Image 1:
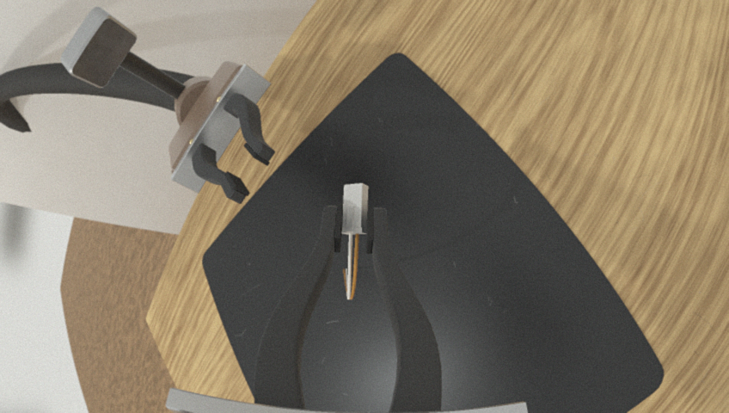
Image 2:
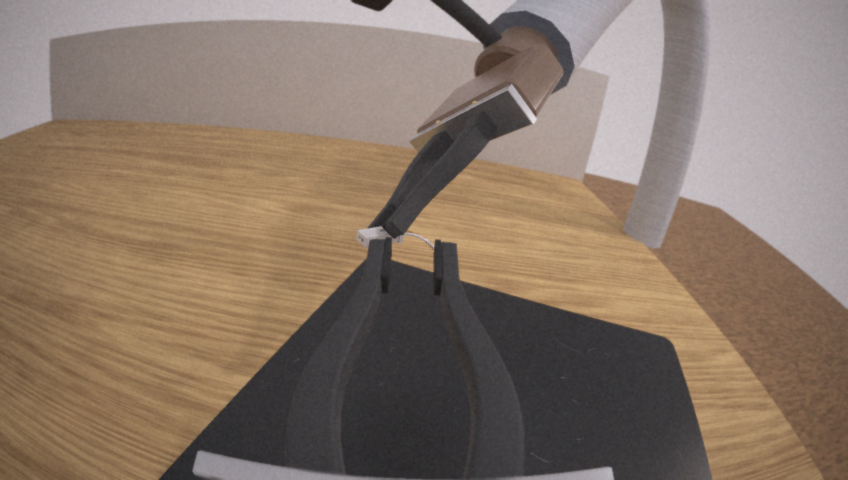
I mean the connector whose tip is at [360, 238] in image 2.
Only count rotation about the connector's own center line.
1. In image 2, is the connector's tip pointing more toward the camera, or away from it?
toward
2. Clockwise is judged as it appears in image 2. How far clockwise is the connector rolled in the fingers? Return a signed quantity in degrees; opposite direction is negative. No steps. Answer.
30
